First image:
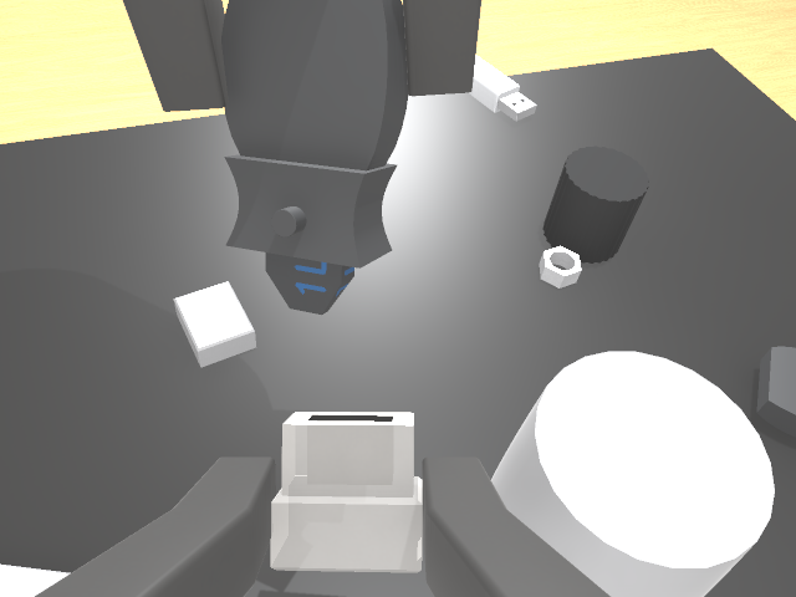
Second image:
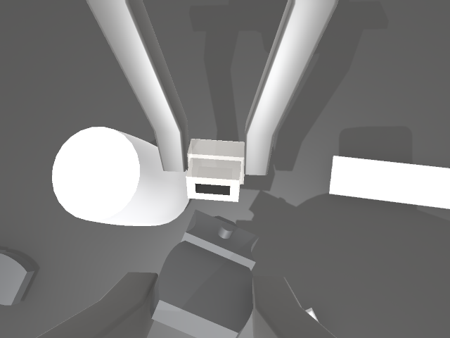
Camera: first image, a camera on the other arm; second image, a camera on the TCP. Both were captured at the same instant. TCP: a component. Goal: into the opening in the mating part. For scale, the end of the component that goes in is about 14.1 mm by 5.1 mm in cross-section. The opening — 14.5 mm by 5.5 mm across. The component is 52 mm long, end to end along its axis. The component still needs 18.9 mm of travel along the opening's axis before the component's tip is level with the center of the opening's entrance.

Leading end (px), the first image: [308, 309]
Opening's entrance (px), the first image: [351, 418]
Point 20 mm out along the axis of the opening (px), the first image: [351, 303]
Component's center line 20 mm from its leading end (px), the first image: [311, 193]
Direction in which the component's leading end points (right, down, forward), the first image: [-0.06, 0.95, 0.31]
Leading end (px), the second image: [225, 221]
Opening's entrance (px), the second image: [212, 189]
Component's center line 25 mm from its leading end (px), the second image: [213, 262]
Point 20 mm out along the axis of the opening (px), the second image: [206, 226]
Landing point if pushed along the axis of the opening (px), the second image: [229, 186]
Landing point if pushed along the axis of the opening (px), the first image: [308, 420]
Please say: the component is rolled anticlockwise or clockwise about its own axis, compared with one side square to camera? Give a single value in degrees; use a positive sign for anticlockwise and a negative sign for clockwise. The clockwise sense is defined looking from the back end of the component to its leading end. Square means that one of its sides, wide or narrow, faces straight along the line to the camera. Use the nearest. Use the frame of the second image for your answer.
-7
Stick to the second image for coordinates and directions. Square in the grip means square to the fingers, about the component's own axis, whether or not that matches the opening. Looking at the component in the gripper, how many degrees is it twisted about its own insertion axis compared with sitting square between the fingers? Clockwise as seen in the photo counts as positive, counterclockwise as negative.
21°
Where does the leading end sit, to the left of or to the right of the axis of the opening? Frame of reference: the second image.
Right
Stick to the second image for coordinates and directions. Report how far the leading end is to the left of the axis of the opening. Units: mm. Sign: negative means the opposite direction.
-6.8
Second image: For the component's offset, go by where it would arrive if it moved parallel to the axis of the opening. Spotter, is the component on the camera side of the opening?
Yes
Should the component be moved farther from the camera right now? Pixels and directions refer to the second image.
Yes
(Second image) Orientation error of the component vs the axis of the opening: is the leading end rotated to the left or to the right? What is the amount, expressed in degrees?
6 deg right
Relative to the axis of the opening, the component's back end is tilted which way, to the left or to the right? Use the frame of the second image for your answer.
Left
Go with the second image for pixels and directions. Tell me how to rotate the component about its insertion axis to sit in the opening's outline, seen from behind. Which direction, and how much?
Counterclockwise, 19 degrees
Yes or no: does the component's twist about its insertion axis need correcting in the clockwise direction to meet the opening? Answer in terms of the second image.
No
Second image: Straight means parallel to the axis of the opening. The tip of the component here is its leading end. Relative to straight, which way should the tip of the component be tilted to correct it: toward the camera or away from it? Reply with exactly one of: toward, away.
toward
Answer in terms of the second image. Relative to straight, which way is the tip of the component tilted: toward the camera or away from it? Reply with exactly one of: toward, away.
away
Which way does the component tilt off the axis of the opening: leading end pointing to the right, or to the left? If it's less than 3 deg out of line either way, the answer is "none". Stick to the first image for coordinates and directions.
none
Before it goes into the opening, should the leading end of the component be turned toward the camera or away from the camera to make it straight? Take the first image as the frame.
toward
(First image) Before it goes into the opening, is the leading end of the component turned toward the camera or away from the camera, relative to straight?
away
